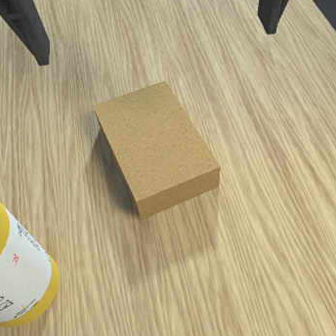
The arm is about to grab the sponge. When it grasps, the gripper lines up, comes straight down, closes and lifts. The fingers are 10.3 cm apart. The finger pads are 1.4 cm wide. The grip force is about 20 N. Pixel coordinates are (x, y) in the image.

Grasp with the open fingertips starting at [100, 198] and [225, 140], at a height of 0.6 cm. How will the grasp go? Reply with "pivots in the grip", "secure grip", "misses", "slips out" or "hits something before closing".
secure grip
